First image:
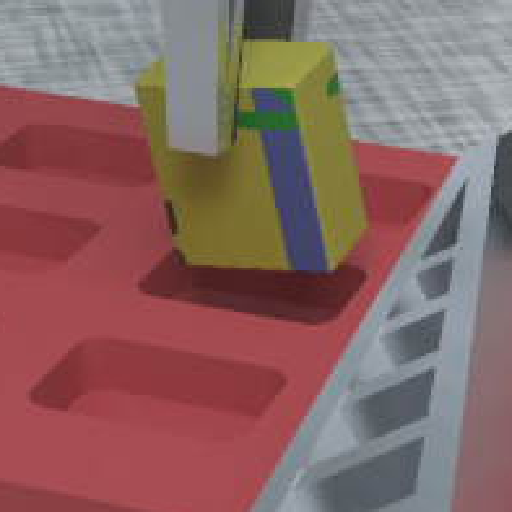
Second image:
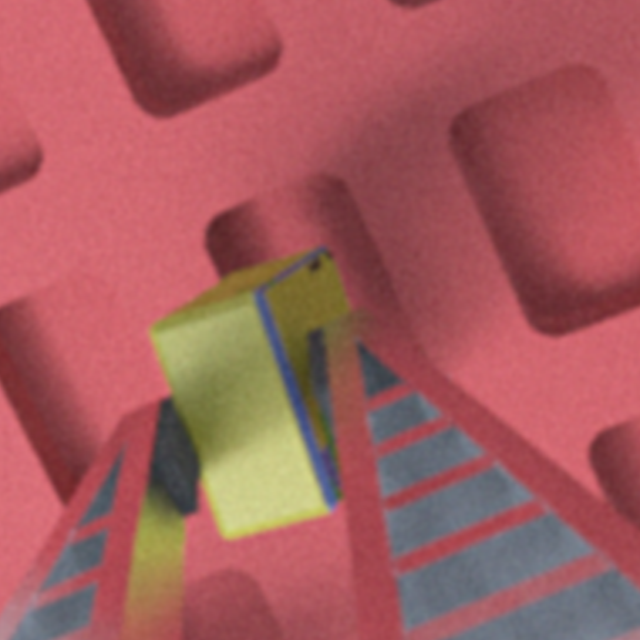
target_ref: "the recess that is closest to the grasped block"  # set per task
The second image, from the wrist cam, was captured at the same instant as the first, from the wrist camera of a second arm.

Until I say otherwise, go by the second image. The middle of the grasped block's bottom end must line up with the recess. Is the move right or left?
Left
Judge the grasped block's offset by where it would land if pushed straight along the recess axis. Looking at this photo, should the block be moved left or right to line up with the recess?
It should be moved left.
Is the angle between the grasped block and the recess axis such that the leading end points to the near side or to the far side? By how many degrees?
Far side, 4°
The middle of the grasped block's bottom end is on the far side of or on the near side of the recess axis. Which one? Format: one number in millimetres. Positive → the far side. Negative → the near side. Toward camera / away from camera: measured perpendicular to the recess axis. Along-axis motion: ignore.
3.3
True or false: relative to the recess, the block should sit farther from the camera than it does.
False
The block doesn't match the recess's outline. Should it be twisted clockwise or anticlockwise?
anticlockwise
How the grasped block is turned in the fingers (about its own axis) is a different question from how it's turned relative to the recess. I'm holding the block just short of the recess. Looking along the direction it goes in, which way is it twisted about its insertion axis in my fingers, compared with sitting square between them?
Clockwise
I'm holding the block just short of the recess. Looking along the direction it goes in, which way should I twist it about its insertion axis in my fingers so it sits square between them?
Counterclockwise
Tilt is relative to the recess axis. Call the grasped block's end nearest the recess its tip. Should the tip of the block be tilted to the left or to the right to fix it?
The tip should be tilted to the left.
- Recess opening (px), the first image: (253, 280)
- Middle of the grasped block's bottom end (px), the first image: (274, 250)
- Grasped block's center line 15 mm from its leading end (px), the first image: (247, 131)
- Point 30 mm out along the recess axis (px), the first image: (252, 34)
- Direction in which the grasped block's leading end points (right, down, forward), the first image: [0.15, 0.89, 0.43]
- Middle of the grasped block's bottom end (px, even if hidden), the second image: (311, 356)
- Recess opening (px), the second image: (316, 304)
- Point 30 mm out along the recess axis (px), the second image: (283, 418)
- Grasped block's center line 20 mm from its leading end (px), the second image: (252, 408)
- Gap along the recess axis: 5.1 mm
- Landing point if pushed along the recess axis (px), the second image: (316, 338)
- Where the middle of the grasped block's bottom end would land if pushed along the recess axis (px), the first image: (274, 290)
